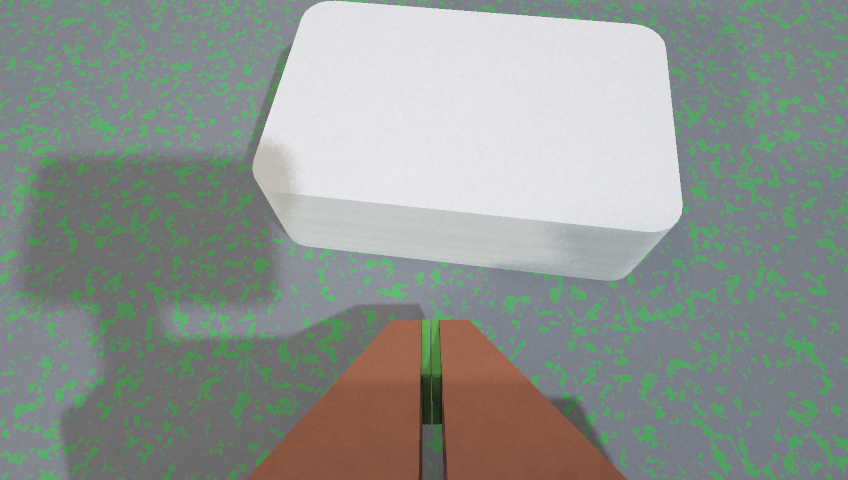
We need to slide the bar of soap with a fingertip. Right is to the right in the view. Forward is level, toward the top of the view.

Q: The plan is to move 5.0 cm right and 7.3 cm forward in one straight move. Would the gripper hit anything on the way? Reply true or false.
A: true
